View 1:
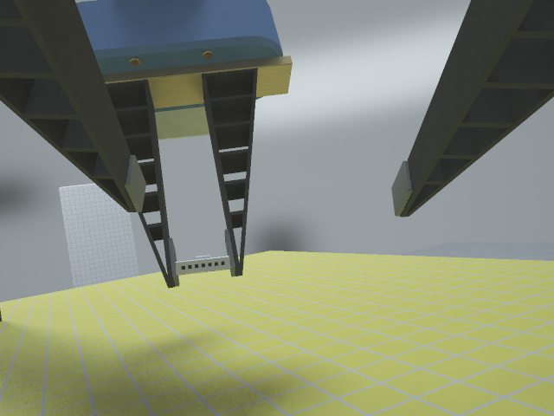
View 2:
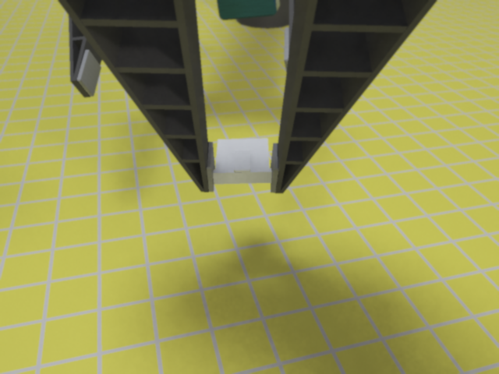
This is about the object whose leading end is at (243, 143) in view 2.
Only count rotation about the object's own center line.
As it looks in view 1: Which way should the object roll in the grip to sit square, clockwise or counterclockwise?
counterclockwise

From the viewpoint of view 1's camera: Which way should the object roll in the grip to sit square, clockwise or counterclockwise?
counterclockwise
